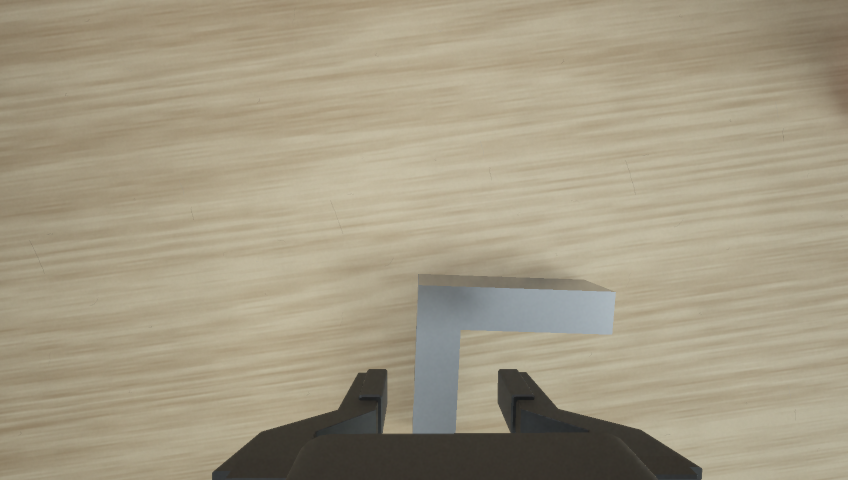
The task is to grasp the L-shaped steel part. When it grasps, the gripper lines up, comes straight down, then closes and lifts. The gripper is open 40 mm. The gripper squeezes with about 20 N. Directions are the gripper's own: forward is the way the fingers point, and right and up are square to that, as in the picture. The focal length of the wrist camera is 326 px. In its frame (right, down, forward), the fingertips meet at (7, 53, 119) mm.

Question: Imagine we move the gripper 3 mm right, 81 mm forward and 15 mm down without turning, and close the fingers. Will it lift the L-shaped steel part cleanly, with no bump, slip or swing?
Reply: Yes.

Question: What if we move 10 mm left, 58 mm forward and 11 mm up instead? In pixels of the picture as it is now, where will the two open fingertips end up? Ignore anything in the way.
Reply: (378, 309) and (452, 309)

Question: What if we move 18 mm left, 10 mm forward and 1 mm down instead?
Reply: (344, 375) and (446, 375)
